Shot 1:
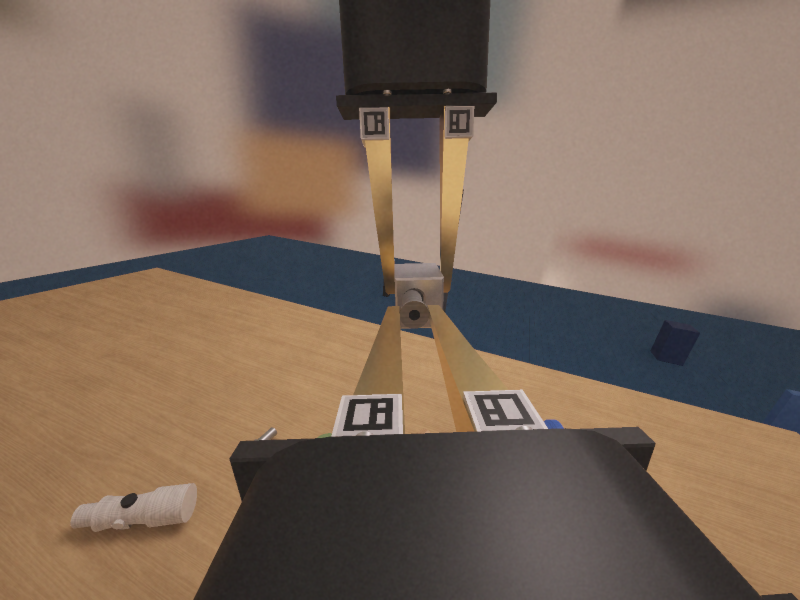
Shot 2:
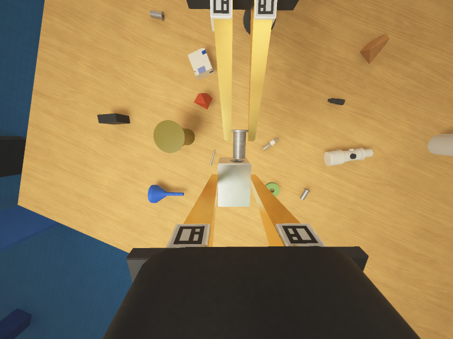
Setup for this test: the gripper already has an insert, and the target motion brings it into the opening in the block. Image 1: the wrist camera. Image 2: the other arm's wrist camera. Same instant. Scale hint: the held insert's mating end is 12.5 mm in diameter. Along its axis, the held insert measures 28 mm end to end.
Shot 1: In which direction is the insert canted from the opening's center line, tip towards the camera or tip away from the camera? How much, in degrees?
0.0°
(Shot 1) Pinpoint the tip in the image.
(411, 299)
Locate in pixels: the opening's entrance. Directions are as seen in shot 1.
(414, 299)
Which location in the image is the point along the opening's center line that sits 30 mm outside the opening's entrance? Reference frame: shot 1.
(417, 316)
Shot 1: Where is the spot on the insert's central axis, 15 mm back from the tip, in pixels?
(413, 307)
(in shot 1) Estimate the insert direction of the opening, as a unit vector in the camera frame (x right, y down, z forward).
[-0.02, -0.35, 0.94]
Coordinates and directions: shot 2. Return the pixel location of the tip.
(239, 157)
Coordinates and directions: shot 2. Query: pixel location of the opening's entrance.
(237, 160)
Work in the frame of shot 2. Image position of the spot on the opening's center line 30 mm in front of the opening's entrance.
(237, 130)
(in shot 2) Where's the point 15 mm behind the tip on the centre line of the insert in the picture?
(239, 143)
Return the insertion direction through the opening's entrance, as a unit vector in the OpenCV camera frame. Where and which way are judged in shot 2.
[0.00, 0.97, 0.26]
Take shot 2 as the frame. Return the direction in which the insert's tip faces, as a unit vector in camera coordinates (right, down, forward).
[0.00, 0.97, 0.26]
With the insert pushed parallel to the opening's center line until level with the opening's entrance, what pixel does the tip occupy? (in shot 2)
(239, 160)
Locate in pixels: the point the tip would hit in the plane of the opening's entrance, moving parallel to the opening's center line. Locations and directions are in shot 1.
(411, 297)
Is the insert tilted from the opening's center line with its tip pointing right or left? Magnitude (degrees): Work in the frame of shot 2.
0.0°
